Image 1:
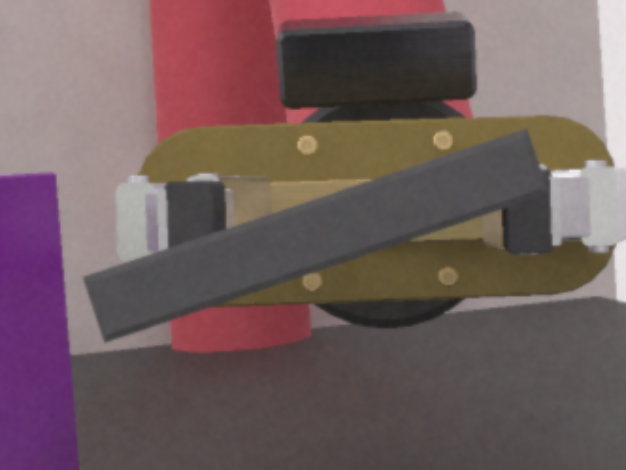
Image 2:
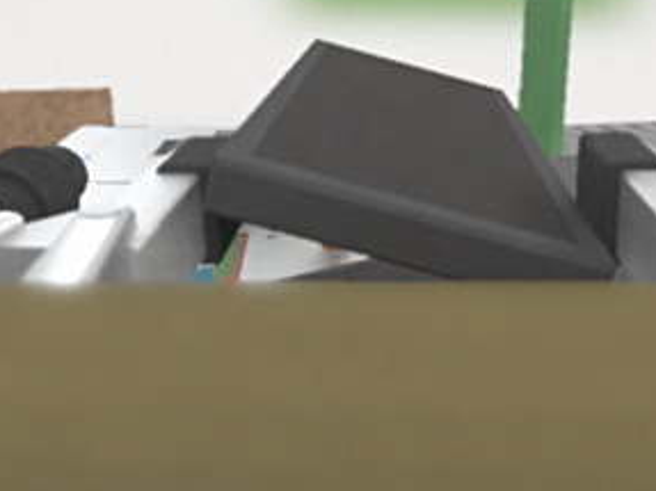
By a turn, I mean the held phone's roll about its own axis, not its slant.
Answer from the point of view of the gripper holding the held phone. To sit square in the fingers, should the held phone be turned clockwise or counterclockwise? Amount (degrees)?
counterclockwise, 17°
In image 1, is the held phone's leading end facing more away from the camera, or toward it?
toward
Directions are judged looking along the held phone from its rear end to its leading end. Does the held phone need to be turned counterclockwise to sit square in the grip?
yes
